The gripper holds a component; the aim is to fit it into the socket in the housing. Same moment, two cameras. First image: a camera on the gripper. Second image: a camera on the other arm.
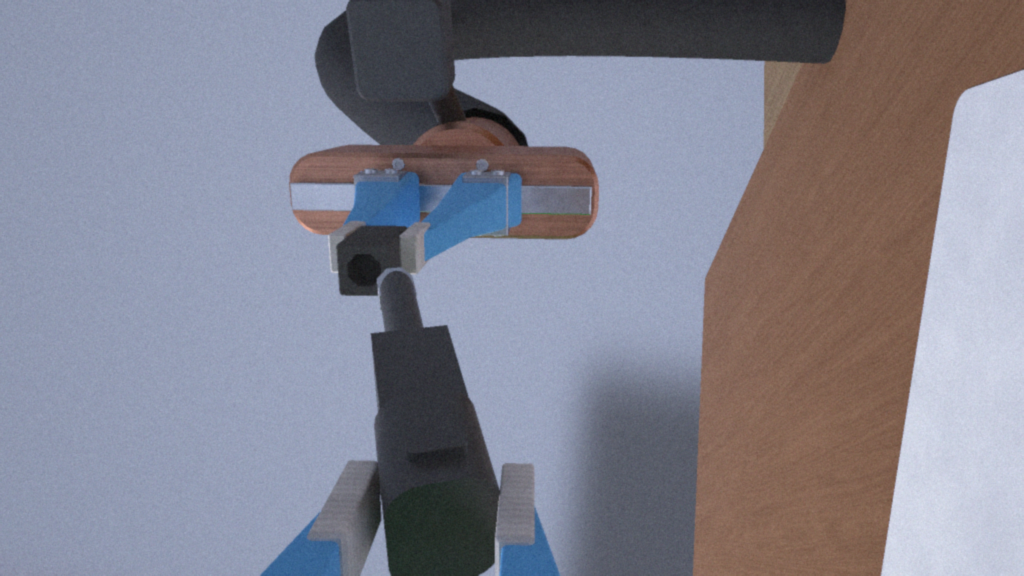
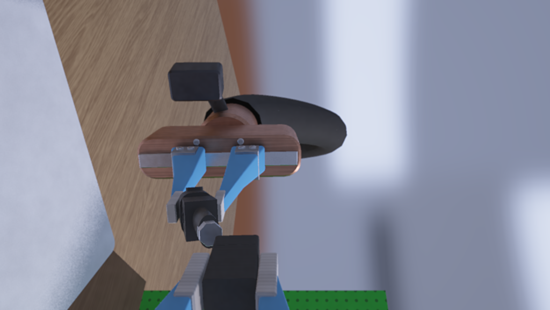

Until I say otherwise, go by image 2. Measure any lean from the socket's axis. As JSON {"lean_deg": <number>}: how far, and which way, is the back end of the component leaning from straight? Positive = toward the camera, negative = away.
{"lean_deg": -18}
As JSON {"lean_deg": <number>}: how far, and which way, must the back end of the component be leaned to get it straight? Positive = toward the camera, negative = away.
{"lean_deg": 18}
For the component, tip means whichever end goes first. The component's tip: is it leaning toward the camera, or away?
toward
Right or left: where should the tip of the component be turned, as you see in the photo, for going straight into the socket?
left
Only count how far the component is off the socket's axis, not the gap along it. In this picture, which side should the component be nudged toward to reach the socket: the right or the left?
It should be nudged toward the right.
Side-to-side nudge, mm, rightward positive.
10.1 mm
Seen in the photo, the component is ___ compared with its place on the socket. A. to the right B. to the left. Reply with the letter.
B
